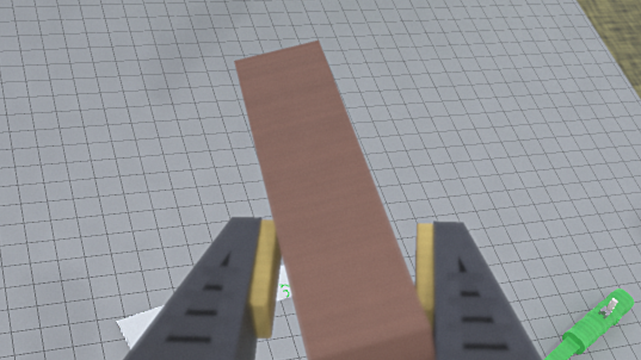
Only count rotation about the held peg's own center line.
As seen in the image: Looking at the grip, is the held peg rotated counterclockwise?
Yes

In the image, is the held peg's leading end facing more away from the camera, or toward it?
Away

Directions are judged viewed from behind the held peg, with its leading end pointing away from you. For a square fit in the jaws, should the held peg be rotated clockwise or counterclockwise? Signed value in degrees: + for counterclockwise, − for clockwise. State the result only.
-8

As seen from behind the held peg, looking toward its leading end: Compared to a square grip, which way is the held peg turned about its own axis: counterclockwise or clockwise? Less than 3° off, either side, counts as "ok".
Counterclockwise

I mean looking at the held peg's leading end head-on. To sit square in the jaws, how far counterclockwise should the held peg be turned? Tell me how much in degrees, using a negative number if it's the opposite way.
8
